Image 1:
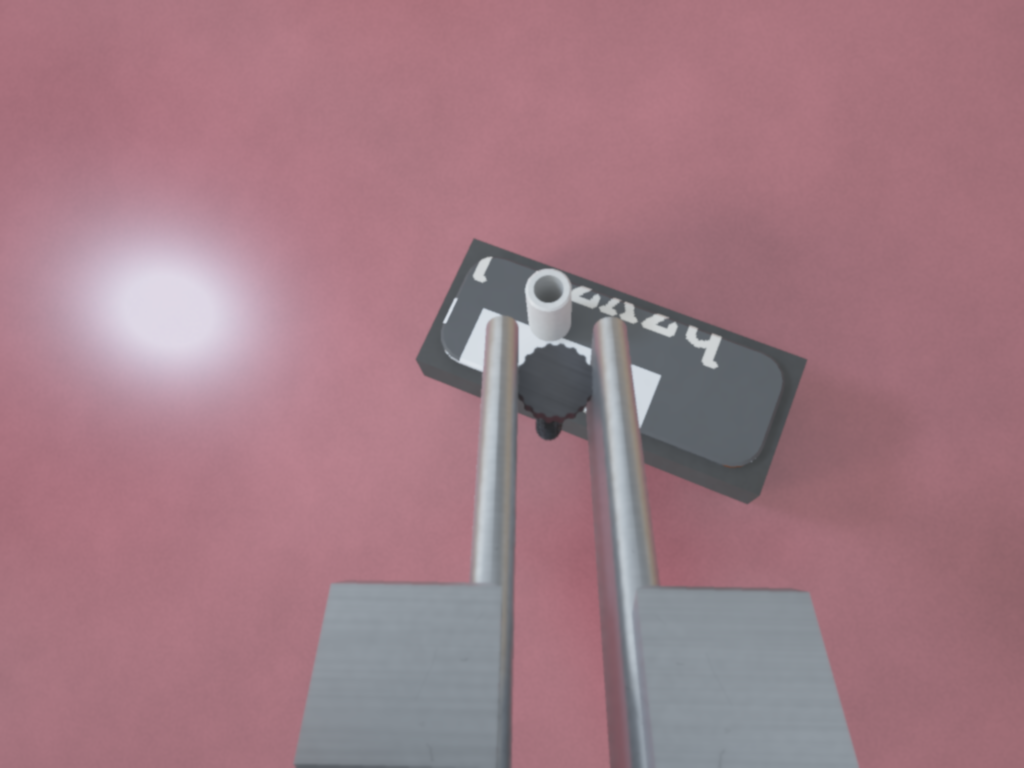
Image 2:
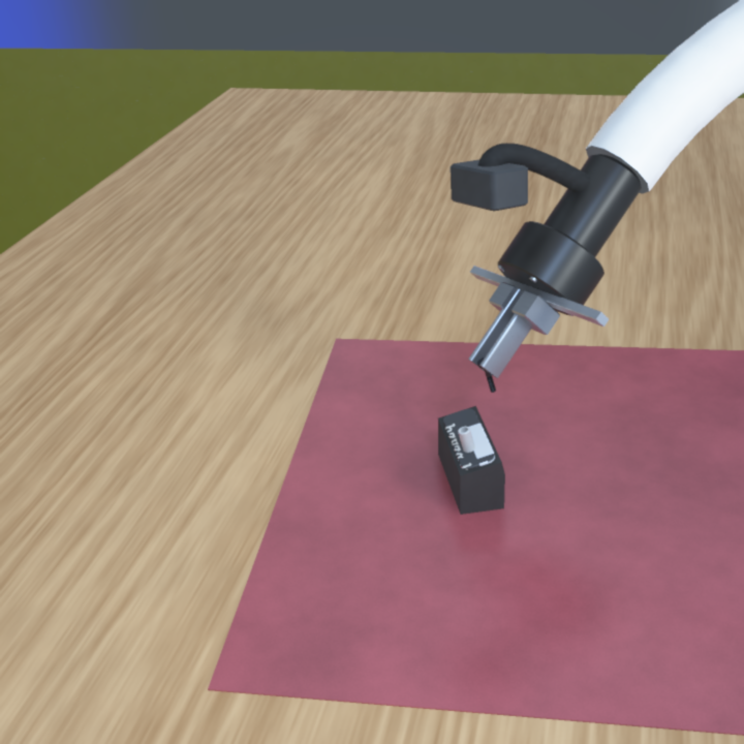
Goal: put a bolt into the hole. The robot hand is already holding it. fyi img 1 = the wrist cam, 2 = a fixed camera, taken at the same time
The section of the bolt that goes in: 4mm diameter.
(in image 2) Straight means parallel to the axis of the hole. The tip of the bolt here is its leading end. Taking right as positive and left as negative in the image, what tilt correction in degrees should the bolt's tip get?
-1.6°
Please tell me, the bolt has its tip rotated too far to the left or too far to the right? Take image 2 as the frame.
Too far to the right.
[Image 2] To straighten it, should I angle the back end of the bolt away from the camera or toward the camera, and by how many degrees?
Toward the camera, 2.6 degrees
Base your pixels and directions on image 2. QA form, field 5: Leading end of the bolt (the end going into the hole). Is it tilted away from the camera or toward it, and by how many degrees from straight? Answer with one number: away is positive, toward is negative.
-2.6°
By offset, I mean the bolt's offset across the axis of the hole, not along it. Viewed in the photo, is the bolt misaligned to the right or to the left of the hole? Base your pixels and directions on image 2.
Right
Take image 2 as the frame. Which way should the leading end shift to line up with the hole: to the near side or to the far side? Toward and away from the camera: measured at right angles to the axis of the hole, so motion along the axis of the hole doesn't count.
near side
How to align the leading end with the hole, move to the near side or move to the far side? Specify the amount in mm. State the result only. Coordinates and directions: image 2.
14 mm to the near side
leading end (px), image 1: x=548, y=428
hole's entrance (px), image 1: x=548, y=289
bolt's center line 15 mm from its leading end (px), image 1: x=552, y=400
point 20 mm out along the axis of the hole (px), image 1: x=546, y=236
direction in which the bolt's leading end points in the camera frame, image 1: [0.01, 0.29, 0.96]
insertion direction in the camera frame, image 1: [0.06, 0.29, 0.96]
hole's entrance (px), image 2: x=463, y=429
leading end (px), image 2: x=493, y=391
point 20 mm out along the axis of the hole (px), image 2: x=457, y=405
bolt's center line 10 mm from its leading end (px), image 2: x=489, y=378
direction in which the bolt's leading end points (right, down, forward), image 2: [0.30, 0.83, 0.47]
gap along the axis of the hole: 14 mm
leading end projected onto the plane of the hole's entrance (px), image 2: x=498, y=408
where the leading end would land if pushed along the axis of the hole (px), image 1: x=549, y=449
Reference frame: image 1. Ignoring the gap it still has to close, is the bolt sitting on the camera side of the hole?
Yes
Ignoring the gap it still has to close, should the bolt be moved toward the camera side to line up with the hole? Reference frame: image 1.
No
